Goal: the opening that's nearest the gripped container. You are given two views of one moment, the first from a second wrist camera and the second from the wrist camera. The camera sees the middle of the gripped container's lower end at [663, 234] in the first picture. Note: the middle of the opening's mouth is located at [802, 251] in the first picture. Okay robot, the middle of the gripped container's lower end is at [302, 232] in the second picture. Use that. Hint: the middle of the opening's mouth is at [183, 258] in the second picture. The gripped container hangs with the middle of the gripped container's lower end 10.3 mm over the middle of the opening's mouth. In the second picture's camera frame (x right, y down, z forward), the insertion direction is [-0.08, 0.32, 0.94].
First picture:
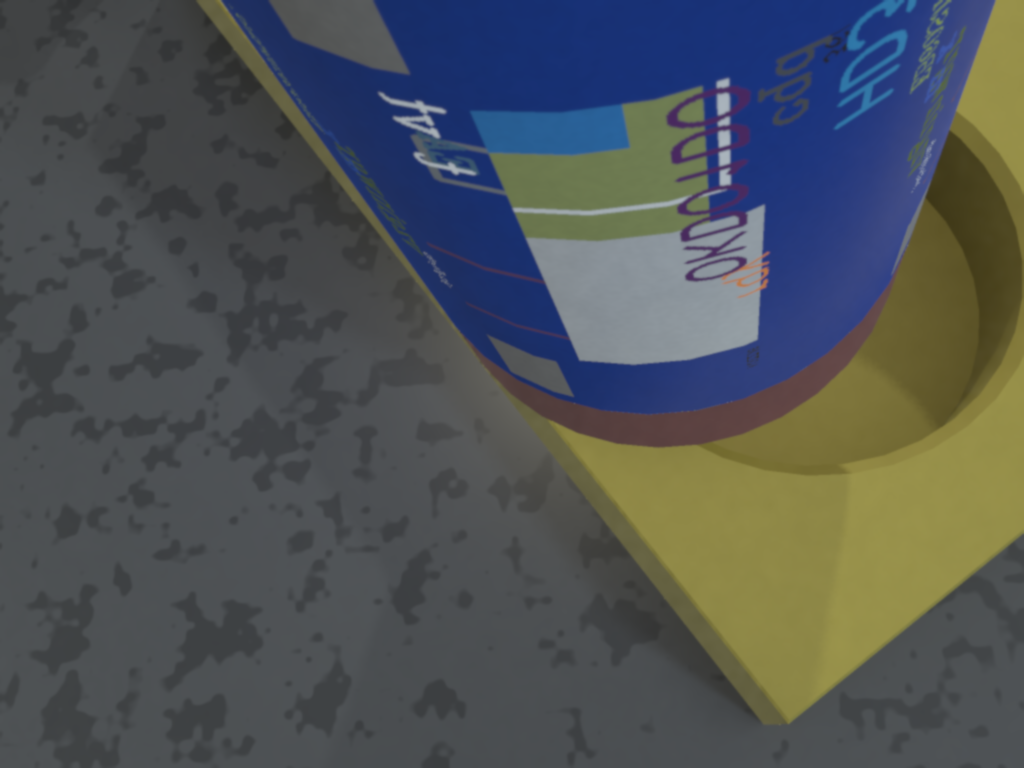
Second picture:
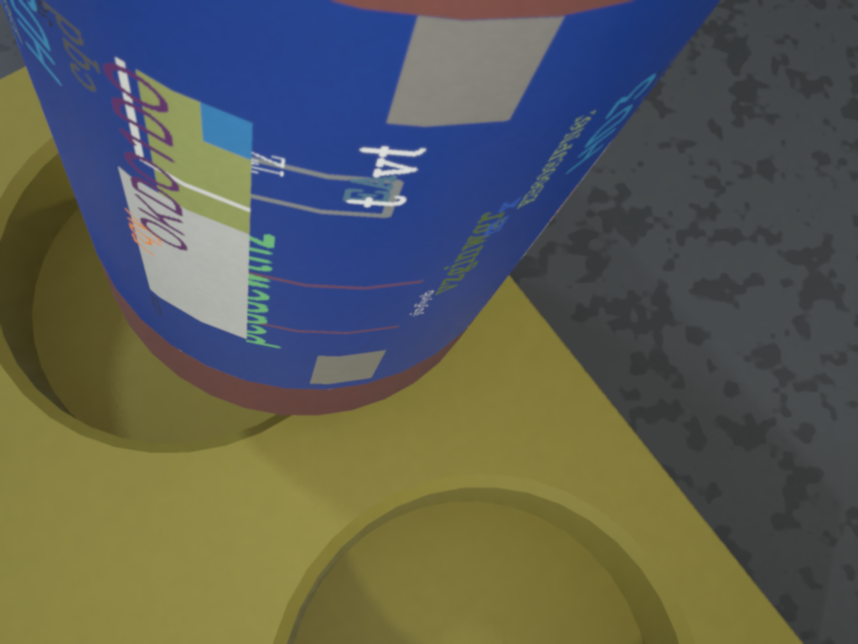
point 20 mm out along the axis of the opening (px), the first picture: [828, 189]
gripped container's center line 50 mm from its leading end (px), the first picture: [631, 25]
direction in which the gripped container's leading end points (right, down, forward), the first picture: [0.20, 0.30, 0.93]
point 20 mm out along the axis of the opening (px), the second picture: [160, 210]
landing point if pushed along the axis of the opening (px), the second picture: [305, 256]
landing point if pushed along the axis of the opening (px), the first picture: [659, 263]
